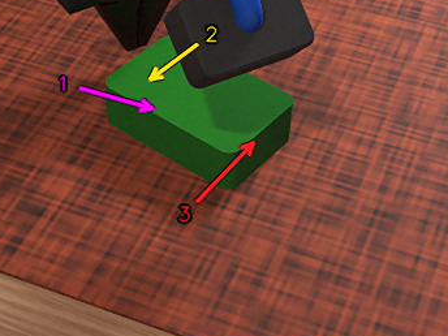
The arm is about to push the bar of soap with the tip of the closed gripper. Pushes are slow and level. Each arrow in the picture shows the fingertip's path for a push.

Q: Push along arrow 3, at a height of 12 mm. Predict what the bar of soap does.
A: It slides, and turns counterclockwise by about 30° (seen from above).
